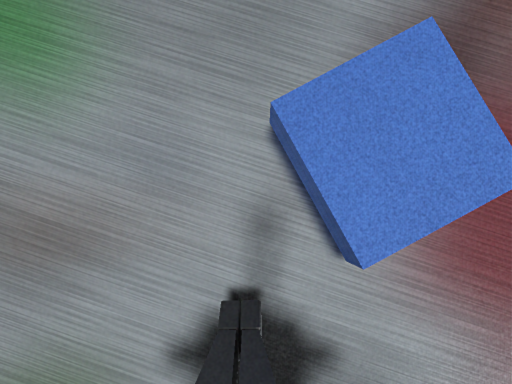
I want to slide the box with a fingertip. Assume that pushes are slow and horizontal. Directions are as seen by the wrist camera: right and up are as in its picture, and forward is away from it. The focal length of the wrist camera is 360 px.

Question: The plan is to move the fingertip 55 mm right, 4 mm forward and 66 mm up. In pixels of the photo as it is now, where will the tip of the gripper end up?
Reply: (374, 156)

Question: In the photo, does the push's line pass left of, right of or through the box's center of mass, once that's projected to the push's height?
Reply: Through it

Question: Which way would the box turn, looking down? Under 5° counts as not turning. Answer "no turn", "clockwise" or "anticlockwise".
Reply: no turn

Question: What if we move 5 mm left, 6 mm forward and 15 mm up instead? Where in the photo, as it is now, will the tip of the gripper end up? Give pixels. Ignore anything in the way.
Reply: (231, 275)
